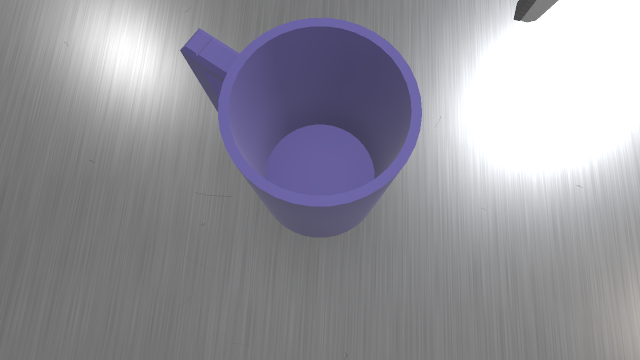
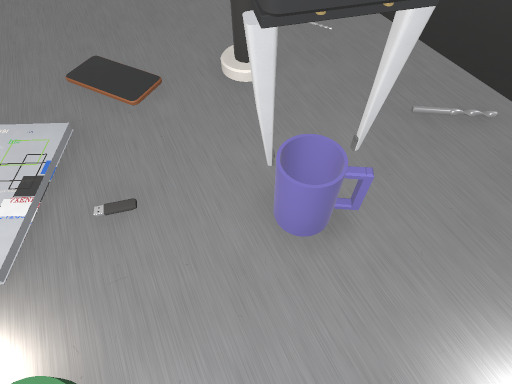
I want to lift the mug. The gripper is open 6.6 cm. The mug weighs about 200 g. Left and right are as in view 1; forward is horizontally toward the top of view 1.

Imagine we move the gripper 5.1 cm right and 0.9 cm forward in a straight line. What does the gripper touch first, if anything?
Nothing
